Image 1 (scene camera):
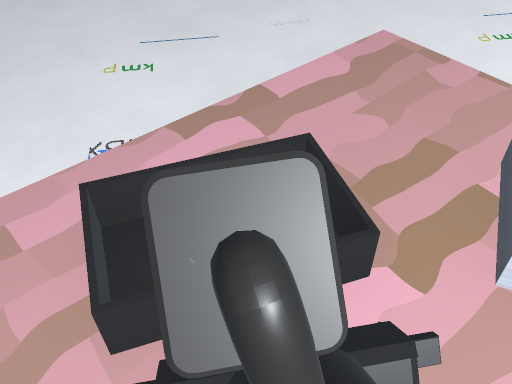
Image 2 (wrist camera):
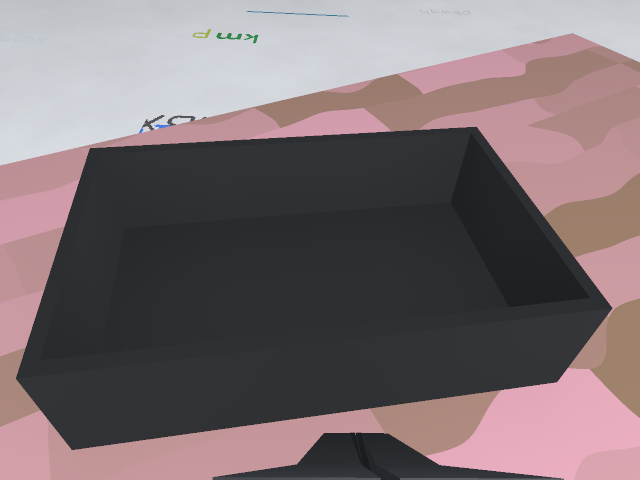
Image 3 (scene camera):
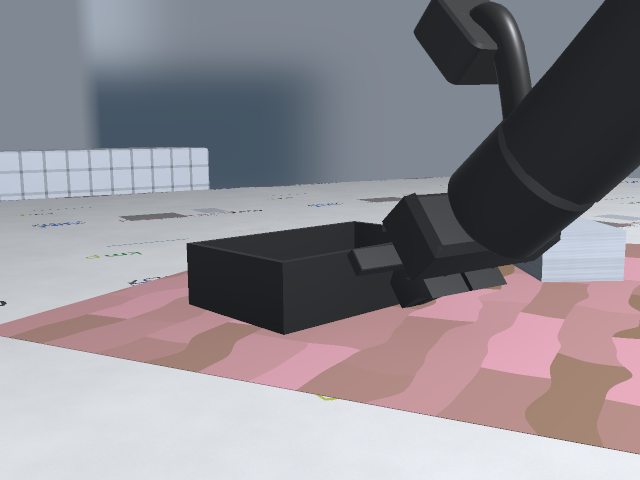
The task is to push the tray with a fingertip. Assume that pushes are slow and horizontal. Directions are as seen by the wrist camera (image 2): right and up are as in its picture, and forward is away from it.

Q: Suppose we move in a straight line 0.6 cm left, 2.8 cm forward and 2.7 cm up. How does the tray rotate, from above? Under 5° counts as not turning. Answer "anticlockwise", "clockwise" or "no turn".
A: no turn
